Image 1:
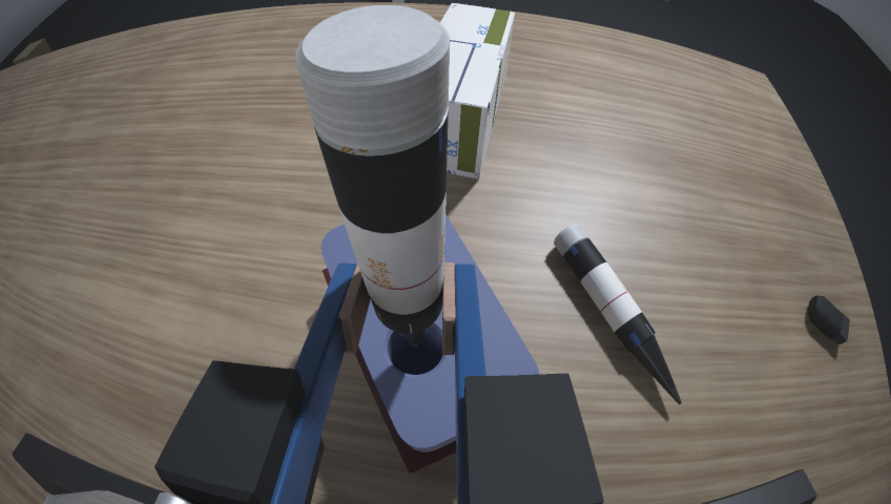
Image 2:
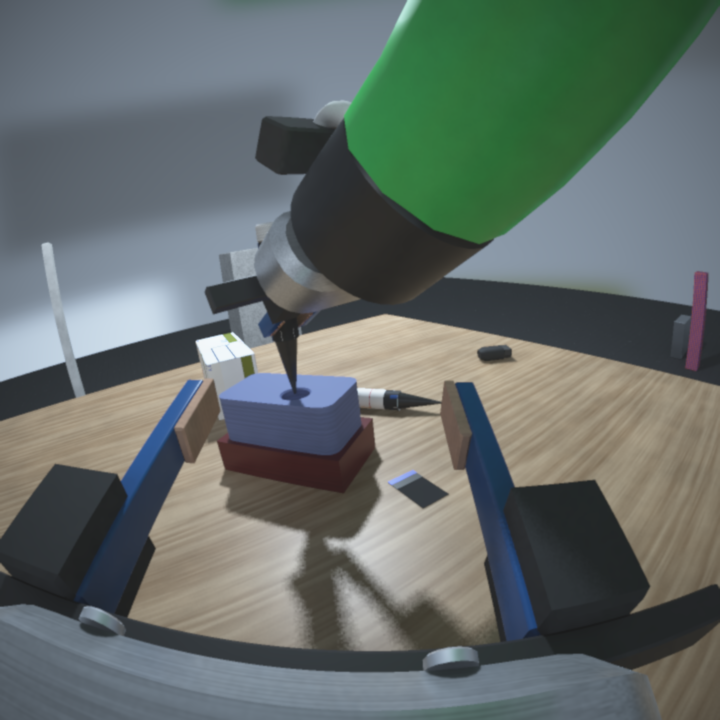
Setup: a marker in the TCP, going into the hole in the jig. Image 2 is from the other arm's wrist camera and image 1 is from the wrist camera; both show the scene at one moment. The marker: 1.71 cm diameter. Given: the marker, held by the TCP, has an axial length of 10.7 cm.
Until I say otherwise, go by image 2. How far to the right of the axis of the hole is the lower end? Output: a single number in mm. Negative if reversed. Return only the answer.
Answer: -0.1
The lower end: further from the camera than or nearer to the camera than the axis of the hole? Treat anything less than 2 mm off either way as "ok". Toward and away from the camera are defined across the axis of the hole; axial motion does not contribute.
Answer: ok
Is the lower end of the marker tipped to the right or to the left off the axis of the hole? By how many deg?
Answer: 0°
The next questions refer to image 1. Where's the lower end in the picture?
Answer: (415, 345)
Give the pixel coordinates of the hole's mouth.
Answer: (415, 346)
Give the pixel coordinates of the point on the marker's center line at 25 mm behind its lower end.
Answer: (410, 318)
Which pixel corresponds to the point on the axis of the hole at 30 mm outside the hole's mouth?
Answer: (410, 312)
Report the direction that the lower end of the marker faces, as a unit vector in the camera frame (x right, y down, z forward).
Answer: [-0.01, 0.53, 0.85]
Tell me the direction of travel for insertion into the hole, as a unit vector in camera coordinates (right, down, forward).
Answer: [-0.01, 0.53, 0.85]
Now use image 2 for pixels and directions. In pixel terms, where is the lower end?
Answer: (295, 393)
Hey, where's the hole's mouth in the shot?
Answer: (295, 393)
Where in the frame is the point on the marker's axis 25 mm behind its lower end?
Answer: (288, 356)
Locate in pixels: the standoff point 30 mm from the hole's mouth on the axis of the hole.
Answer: (287, 348)
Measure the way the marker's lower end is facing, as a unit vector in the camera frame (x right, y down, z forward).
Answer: [0.11, 0.95, 0.31]
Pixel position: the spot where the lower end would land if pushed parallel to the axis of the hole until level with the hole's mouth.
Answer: (295, 393)
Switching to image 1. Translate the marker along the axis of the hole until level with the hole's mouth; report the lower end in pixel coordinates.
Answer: (415, 345)
